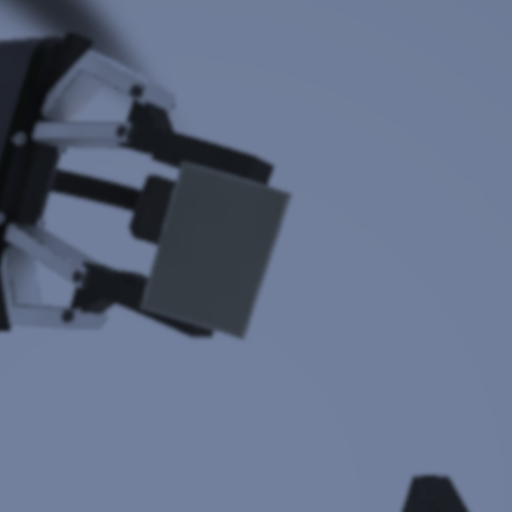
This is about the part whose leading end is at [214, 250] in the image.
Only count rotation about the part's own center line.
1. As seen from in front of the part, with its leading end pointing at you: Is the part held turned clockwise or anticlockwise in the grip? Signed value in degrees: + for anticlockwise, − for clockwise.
2
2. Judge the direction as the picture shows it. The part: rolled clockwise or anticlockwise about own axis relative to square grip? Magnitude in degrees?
2 deg anticlockwise
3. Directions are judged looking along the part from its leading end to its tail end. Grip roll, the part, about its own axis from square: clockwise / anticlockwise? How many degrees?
2 deg anticlockwise
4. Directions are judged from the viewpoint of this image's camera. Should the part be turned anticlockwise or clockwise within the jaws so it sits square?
clockwise
